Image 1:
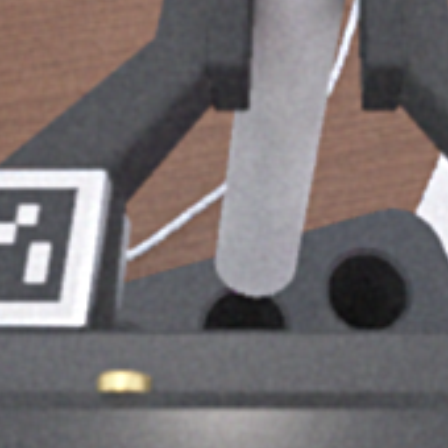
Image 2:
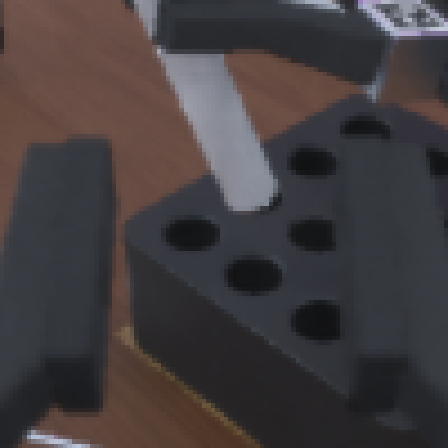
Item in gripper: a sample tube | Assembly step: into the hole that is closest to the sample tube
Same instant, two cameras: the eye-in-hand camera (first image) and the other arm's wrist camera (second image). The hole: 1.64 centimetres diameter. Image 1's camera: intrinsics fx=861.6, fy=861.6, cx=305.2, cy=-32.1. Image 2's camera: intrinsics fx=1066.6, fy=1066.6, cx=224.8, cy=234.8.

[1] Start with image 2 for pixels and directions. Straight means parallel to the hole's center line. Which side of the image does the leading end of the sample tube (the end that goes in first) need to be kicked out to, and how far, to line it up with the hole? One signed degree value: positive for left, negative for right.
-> 18.5°

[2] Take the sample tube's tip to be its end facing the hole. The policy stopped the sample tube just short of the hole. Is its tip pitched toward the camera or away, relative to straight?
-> Its tip is pitched away from the camera.

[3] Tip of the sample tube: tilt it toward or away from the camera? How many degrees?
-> Toward, 2.9°
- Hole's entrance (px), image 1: [244, 327]
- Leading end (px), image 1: [254, 267]
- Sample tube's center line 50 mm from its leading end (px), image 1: [293, 20]
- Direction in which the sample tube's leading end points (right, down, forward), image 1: [-0.14, 0.89, 0.44]
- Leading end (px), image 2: [252, 195]
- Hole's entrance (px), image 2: [254, 272]
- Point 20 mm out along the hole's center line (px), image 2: [254, 216]
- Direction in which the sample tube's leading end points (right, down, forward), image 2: [0.34, 0.71, 0.62]
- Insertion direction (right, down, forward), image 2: [0.02, 0.78, 0.63]
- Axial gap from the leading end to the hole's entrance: 25.6 mm
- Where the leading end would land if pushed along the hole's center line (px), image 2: [253, 268]
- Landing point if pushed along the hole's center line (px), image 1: [252, 329]

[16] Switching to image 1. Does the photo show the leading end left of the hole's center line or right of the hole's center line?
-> Right
